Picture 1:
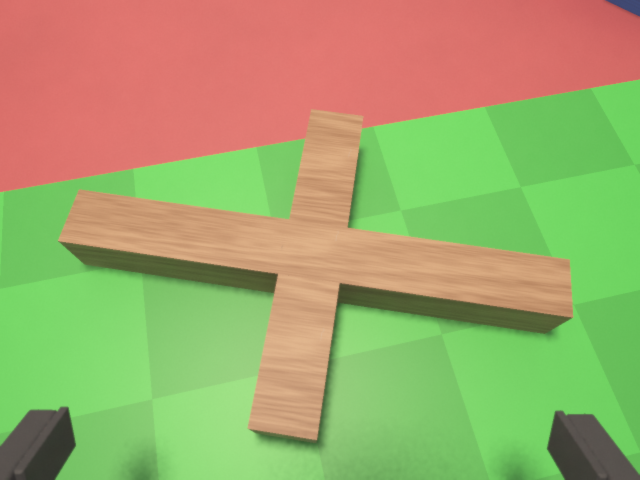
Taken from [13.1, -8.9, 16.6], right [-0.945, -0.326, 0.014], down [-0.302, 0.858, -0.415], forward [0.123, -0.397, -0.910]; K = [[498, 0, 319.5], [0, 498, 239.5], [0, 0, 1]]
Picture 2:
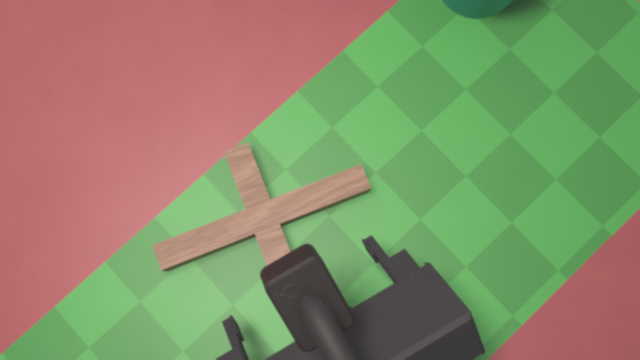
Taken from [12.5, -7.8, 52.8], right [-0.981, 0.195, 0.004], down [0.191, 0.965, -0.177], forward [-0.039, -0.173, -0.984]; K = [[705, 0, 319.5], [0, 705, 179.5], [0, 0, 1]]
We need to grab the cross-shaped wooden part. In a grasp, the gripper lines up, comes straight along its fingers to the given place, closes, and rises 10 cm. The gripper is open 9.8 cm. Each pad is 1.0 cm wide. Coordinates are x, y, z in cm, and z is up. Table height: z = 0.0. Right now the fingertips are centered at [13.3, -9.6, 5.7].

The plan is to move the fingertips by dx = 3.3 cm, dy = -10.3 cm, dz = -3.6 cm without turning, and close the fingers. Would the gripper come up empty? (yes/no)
no

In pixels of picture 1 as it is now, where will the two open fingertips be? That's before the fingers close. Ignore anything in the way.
[186, 114] and [457, 117]
